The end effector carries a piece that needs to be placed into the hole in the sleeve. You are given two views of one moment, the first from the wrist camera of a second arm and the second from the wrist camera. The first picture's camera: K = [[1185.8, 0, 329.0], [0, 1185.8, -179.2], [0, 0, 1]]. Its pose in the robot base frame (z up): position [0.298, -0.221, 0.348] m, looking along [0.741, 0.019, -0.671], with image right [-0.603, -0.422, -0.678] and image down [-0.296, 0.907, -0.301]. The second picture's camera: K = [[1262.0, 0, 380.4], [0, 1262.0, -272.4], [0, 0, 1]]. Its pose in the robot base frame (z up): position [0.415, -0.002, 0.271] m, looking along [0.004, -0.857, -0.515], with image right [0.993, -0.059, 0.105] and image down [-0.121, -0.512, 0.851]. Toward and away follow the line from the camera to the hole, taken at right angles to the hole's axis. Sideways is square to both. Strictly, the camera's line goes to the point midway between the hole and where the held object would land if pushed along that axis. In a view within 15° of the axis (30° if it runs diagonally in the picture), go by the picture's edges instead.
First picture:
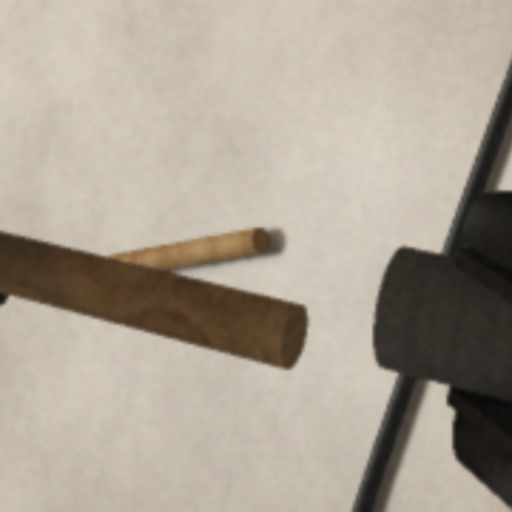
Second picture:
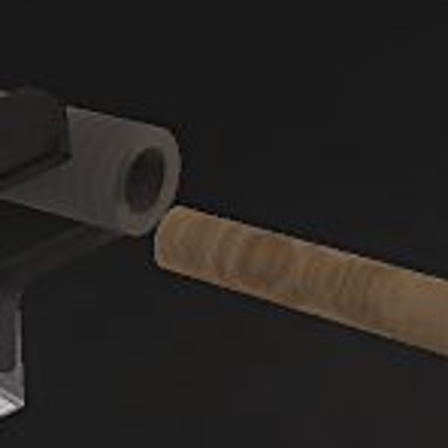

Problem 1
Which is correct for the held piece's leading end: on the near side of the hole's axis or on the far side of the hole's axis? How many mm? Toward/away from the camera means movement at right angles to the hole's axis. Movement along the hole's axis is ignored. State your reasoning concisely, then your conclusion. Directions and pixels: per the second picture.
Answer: The second picture: tip at [172, 236], hole at [147, 180]
The first picture: tip at [295, 337], hole at [394, 306]
Let g be the gap along the axis, d the offset away from the second picture's camera, and s the offset downward in the second picture
s ≈ 5.6 mm
In the second picture it looks 4.7 mm out along the axis: 0.81 g + 0.59 d - 0.01 s = 4.7
In the first picture it looks 5.6 mm across the axis (down is positive): -0.99 d + 0.14 s = 5.6
Solving: g = 9.4 mm, d = -4.9 mm
Answer: 4.9 mm to the near side

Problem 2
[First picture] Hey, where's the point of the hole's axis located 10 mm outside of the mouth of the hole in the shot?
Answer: [316, 288]

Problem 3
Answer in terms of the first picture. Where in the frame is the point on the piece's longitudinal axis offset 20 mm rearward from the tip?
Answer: [145, 298]

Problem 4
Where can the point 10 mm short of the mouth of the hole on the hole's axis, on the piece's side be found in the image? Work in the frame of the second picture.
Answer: [210, 196]

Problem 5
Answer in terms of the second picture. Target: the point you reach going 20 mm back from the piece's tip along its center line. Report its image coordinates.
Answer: [312, 278]

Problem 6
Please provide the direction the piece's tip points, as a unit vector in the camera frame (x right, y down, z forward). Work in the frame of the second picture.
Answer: [-0.88, -0.04, 0.48]

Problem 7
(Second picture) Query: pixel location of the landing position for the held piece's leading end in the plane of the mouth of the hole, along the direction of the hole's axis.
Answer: [112, 220]

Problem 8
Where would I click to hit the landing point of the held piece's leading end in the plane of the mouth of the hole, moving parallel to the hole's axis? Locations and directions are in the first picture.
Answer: [371, 356]
